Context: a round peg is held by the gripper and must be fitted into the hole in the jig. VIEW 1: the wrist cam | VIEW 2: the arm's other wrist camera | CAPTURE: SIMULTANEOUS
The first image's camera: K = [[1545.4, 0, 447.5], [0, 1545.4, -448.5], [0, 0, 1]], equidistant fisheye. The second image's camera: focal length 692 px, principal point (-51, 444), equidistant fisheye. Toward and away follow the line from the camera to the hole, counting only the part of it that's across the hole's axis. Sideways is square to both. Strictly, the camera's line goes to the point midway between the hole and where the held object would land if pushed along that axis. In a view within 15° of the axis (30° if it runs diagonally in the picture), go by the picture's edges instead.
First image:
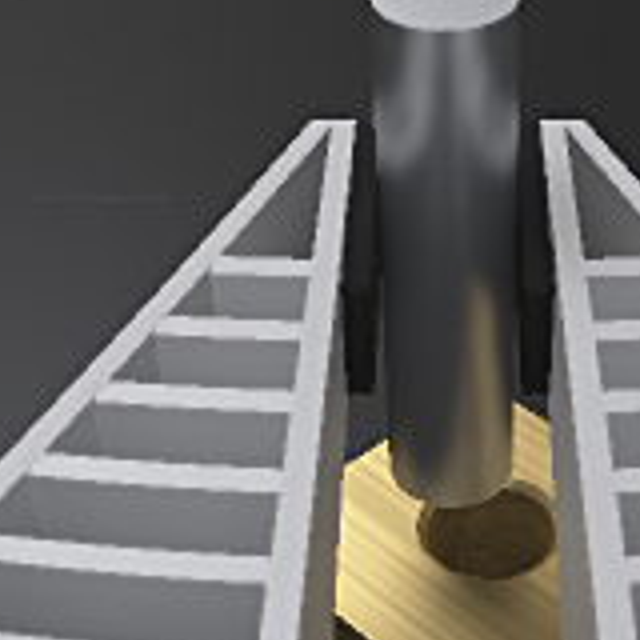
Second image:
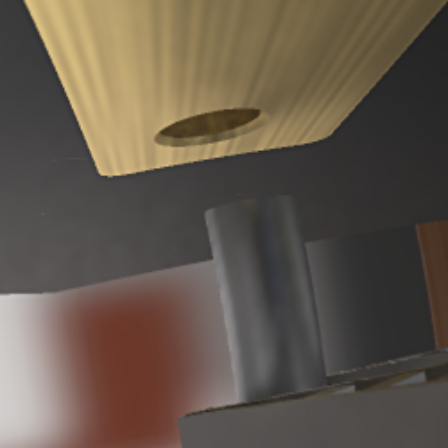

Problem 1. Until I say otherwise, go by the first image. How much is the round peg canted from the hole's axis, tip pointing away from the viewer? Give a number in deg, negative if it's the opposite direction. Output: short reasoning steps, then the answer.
If it were straight, the round peg would be seen about 43° from end-on
It's seen about 44° from end-on
Its back end leans 44 - 43 = 1° away from the viewer, so its tip points toward the viewer
Answer: -1
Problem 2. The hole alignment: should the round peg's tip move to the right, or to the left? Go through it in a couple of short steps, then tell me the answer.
Tip at (451, 464), hole at (490, 526)
Gap along the axis ≈ 8.2 mm
Pushed straight in, it lands at (451, 526)
Its miss has a component of 39.5 px to the left
Scale that way ≈ 11.86 px/mm
Offset = 39.5 / 11.86 = 3.3 mm
Answer: right
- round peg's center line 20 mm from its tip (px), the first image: (448, 284)
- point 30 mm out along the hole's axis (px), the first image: (497, 271)
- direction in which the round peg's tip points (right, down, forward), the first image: [0.01, 0.98, 0.21]
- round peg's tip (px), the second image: (249, 205)
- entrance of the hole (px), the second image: (212, 128)
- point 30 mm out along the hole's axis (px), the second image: (270, 415)
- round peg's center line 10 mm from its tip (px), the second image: (268, 299)
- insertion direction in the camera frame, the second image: [-0.20, -0.97, -0.11]
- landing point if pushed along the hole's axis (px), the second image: (231, 131)
